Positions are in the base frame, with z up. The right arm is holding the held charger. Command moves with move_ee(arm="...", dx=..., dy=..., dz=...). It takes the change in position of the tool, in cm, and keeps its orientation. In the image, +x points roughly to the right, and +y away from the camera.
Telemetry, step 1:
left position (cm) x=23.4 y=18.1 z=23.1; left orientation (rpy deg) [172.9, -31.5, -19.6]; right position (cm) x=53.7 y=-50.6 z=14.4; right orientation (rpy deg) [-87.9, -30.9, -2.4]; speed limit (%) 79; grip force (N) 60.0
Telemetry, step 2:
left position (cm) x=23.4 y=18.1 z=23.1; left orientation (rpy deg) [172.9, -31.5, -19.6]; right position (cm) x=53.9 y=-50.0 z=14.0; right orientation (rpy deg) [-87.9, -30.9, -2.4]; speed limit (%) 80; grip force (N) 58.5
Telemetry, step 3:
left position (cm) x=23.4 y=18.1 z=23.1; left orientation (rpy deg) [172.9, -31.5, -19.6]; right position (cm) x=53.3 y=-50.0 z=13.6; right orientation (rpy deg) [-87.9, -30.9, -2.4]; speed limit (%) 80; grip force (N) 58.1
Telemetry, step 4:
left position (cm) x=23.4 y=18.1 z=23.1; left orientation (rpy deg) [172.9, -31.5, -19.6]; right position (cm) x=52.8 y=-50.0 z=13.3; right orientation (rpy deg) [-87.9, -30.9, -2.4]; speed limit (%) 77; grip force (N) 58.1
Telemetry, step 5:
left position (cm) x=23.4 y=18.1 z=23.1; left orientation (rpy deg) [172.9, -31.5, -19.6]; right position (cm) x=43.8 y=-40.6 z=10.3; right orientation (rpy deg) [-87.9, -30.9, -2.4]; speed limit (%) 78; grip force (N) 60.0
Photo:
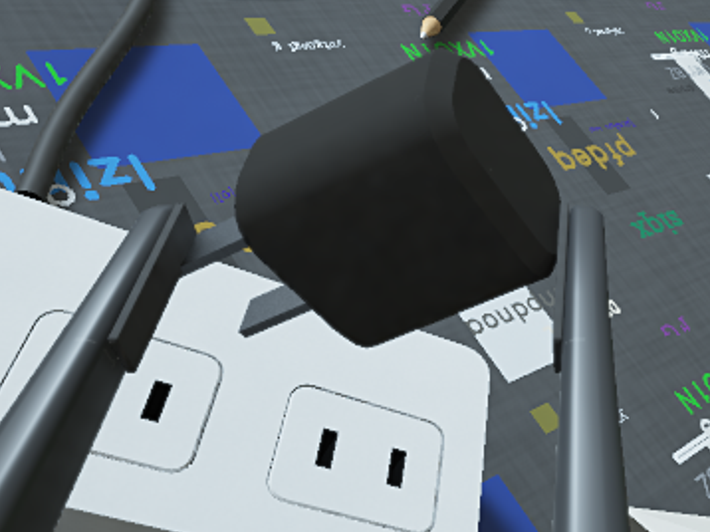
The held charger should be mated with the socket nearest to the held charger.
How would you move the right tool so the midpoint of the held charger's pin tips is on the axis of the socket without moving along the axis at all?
move_ee(arm="right", dx=-0.7, dy=0.5, dz=0.0)

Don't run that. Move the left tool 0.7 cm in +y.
move_ee(arm="left", dx=0.0, dy=0.7, dz=0.0)

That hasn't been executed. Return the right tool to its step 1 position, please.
move_ee(arm="right", dx=9.9, dy=-10.0, dz=4.1)
